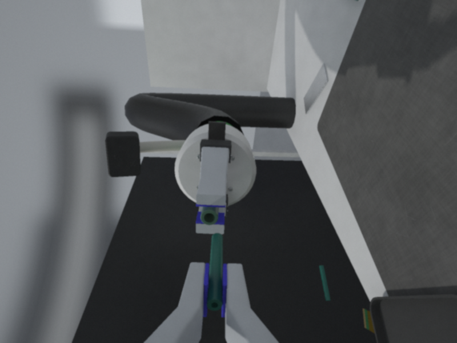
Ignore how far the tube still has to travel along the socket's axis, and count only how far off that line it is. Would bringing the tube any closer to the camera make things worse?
No
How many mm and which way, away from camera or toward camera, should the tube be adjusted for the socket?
7 mm toward the camera.
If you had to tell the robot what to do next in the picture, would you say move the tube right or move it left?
I'd say move it left.
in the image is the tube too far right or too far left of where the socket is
too far right
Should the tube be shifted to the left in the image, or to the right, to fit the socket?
It should be shifted to the left.
